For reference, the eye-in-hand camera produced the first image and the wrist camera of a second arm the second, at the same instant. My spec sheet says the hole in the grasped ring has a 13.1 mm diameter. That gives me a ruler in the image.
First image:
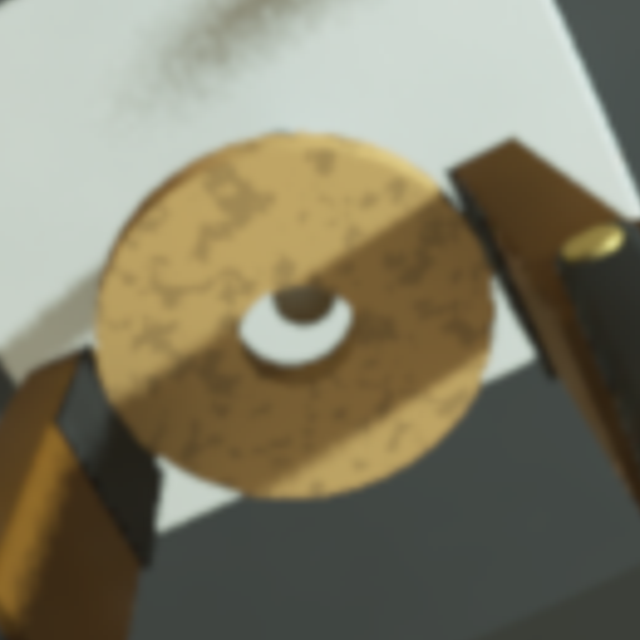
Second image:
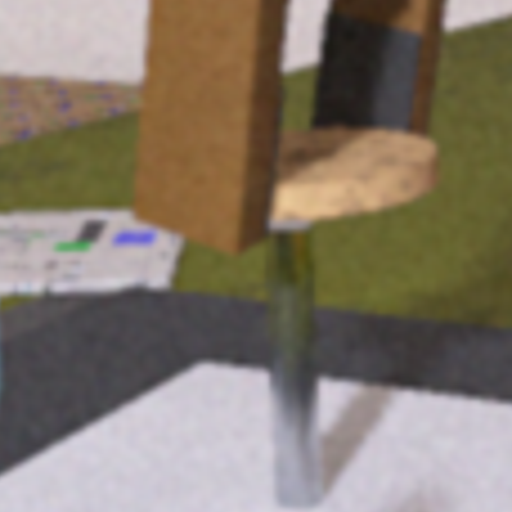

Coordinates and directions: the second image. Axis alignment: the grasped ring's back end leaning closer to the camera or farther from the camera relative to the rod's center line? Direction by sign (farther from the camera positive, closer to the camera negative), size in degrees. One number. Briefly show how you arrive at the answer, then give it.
If it were straight, the grasped ring would be seen about 78° from end-on
It's seen about 78° from end-on
Its back end leans 78 - 78 = 0°
=> 0
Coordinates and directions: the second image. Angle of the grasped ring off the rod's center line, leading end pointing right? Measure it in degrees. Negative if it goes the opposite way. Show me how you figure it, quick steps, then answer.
Leading end at [299, 187]
10 mm back along its center line: [295, 127]
If it were straight, that would be at [296, 127]
The difference has a component of 1.4 px left
At about 6.12 px/mm, that's 1.4 / 6.12 = 0.2 mm
Its back end leans asin(0.2 / 10) = 1° that way, so its leading end points right
=> 1
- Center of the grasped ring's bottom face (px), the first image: [293, 313]
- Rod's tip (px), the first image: [304, 298]
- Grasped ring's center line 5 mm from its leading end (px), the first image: [297, 335]
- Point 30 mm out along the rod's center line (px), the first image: [327, 440]
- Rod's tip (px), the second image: [287, 224]
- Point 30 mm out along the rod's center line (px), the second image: [280, 42]
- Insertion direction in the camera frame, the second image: [0.04, 1.00, 0.07]
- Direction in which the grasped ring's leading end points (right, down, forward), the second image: [0.06, 1.00, 0.07]
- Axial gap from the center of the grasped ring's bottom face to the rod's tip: 6.0 mm
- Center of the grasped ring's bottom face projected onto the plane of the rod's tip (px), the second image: [300, 223]
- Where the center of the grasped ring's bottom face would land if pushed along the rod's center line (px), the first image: [290, 289]
